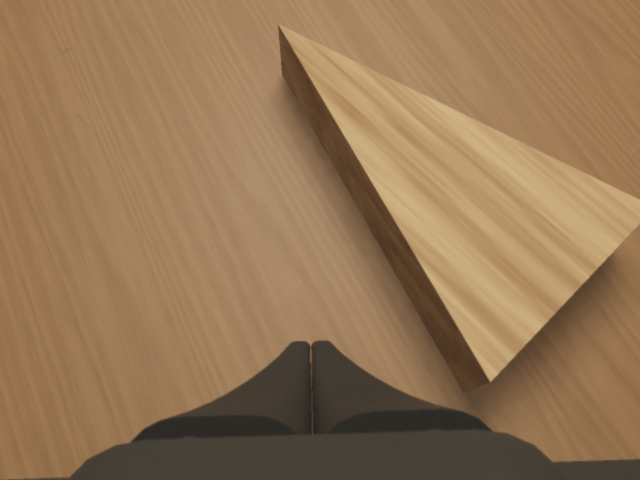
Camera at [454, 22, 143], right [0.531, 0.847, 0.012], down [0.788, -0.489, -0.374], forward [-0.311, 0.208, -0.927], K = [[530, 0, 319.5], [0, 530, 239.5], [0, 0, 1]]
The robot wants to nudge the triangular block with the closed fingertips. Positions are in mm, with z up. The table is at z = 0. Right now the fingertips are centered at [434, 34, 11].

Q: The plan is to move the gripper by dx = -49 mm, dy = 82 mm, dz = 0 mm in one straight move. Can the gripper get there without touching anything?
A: No.

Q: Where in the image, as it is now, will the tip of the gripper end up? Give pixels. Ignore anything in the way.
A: [454, 72]

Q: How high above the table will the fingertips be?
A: 11 mm

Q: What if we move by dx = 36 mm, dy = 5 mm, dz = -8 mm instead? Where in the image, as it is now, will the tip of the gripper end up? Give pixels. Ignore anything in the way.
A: [406, 471]
